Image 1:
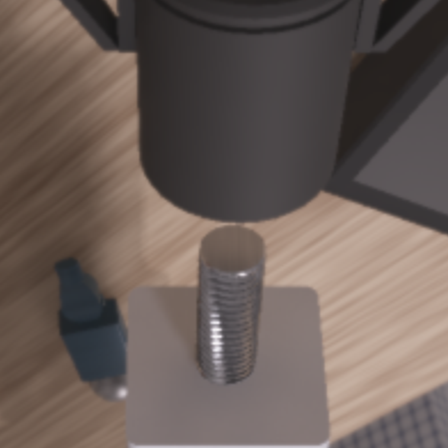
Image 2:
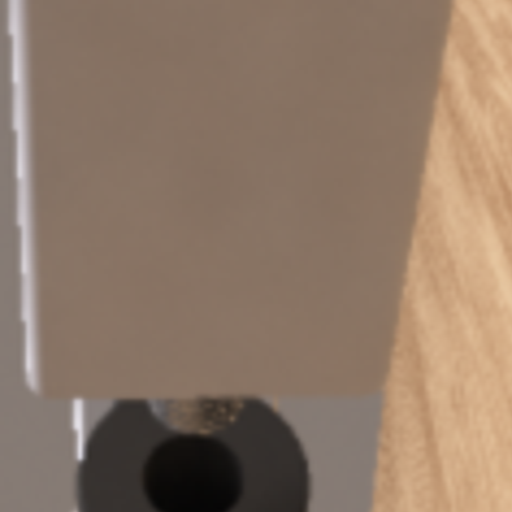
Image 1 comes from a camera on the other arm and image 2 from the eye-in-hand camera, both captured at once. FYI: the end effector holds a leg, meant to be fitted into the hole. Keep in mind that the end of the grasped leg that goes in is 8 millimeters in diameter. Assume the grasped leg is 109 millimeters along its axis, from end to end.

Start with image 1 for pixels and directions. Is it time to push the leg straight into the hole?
Yes. It's lined up and straight, so guide it straight in.
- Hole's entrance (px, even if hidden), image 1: (236, 154)
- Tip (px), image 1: (232, 248)
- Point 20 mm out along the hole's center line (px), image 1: (228, 281)
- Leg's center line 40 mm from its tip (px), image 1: (220, 438)
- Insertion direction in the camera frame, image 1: [0.00, -0.54, -0.84]
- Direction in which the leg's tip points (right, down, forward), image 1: [0.00, -0.53, -0.85]
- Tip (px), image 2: (194, 394)
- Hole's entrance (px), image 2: (193, 478)
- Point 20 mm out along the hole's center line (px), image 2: (197, 361)
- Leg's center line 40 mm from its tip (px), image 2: (211, 95)
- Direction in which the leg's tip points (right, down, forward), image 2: [0.00, 0.54, 0.84]
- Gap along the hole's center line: 14.2 mm
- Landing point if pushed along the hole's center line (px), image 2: (191, 475)
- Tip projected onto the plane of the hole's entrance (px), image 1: (239, 154)

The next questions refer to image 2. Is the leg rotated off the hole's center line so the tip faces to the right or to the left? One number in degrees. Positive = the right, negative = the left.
-1
